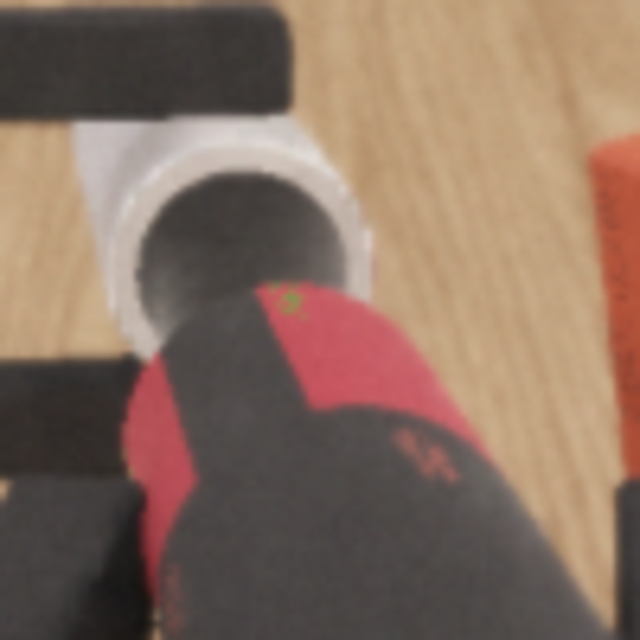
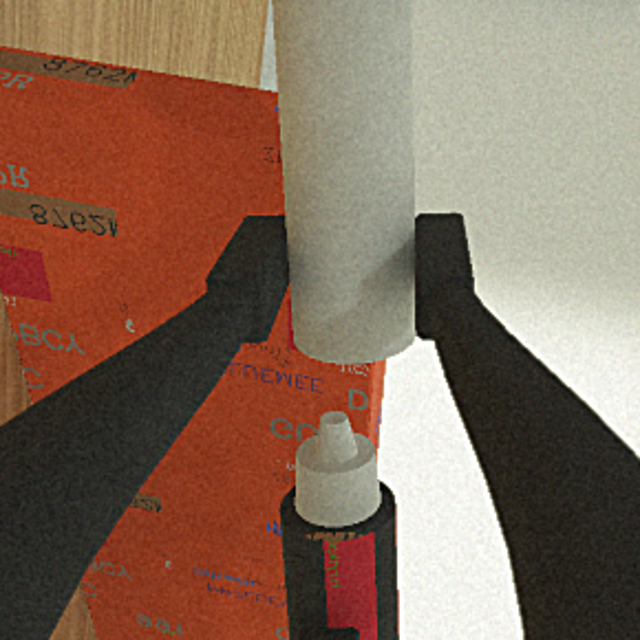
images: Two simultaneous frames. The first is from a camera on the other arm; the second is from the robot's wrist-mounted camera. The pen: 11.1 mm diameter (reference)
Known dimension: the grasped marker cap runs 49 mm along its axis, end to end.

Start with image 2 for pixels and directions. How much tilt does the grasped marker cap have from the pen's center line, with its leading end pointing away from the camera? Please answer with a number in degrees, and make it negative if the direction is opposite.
0
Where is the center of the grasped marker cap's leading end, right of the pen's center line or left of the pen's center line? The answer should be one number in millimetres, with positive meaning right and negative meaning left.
3.1
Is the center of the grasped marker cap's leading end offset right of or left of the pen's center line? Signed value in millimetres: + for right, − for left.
3.1
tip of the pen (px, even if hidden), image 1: [260, 377]
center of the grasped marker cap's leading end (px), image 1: [243, 275]
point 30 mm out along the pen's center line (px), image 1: [210, 260]
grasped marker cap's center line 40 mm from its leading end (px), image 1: [187, 156]
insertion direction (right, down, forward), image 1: [0.22, 0.34, -0.92]
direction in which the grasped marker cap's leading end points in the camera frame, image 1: [0.22, 0.34, -0.92]
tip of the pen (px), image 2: [334, 417]
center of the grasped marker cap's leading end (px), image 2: [355, 338]
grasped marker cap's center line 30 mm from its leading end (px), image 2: [345, 89]
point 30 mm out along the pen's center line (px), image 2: [322, 185]
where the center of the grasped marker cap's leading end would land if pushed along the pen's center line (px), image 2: [358, 416]
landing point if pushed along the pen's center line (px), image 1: [263, 318]
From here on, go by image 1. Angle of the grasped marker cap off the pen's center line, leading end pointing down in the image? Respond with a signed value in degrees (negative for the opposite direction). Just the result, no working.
0
